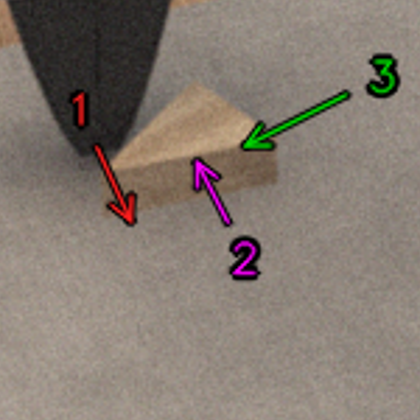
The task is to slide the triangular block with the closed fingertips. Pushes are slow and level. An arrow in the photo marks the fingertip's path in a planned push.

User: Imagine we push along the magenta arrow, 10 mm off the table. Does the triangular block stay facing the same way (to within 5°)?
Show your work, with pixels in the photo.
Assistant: The push goes from [228, 222] to [197, 162].
In the photo, it goes mostly up.
The center of mass is at [192, 151].
The push's line passes through the center of mass.
Pushing up, through the center of mass, slides it with almost no turn.
Answer: Yes.
